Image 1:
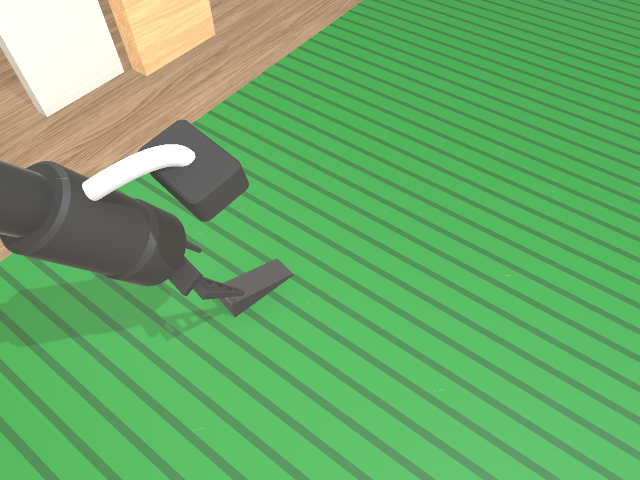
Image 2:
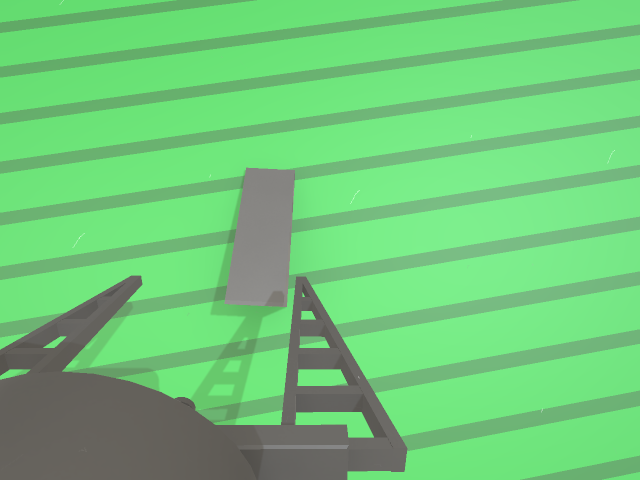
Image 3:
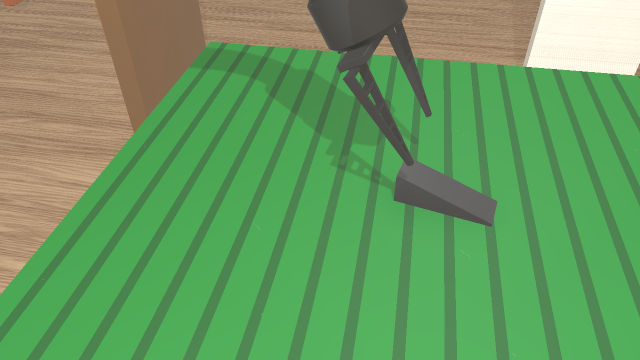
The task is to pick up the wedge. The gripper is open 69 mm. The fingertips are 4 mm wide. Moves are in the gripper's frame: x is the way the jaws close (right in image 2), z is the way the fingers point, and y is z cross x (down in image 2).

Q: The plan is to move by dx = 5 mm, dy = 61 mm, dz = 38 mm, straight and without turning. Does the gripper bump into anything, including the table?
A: Yes
